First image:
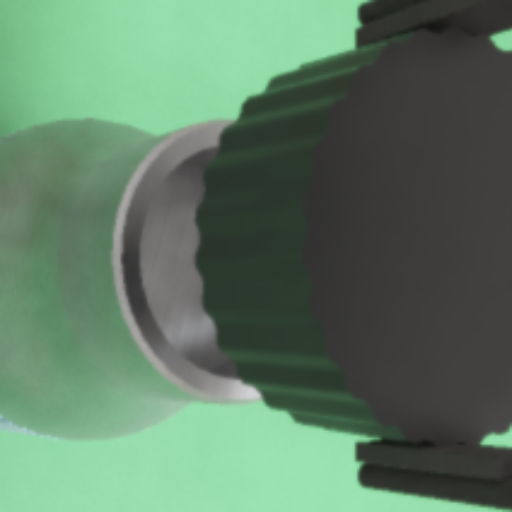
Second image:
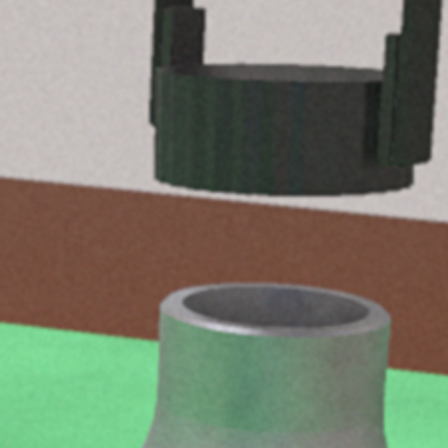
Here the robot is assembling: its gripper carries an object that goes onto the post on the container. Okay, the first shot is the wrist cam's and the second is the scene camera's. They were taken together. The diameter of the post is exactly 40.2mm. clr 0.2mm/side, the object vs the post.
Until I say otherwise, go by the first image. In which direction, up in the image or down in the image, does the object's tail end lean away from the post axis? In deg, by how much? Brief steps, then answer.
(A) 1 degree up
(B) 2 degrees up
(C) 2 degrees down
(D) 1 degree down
Leading end at (348, 247)
10 mm back along its center line: (407, 244)
If it were straight, that would be at (407, 240)
The difference has a component of 3.9 px down in the image
At about 8.78 px/mm, that's 3.9 / 8.78 = 0.4 mm
Its tail end leans asin(0.4 / 10) = 2° that way, so its leading end points up in the image
Answer: C
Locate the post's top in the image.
(242, 262)
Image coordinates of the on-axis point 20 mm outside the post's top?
(337, 250)
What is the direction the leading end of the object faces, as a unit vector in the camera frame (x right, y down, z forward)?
[-0.58, -0.05, 0.81]
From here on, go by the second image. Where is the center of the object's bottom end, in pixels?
(284, 180)
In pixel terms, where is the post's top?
(276, 306)
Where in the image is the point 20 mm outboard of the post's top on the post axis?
(282, 192)
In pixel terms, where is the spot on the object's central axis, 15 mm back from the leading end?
(286, 93)
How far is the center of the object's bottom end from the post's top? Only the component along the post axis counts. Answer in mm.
22.2 mm
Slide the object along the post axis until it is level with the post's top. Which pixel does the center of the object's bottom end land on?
(276, 306)
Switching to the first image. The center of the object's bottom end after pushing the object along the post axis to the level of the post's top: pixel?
(242, 261)
